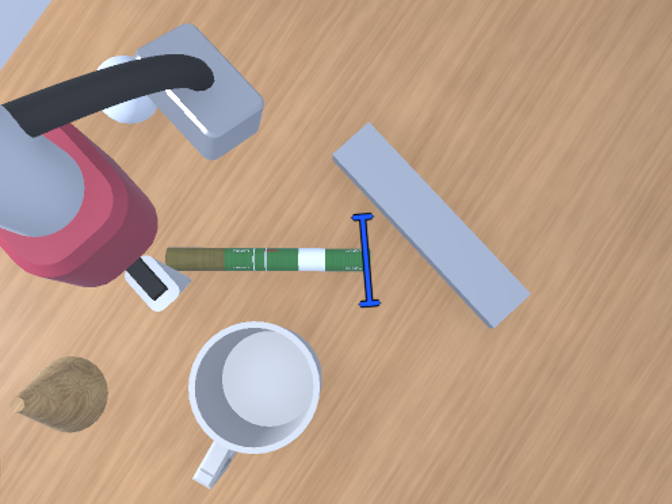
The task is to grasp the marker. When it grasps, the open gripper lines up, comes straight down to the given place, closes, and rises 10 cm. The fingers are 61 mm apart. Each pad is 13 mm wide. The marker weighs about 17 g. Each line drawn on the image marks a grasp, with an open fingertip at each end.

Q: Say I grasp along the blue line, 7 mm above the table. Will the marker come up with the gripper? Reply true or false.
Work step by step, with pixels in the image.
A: Open fingertips: (362, 217) and (369, 303)
Way in: clear.
The fingers overlap it by 9 mm from their tips.
Width at the pads: 16 mm
Once gripped, the pads press on it head-on.
Weight: about 17 g
Center of mass: (268, 259), 67 mm horizontally from the middle of where it's gripped
The pads can hold that.
Answer: true
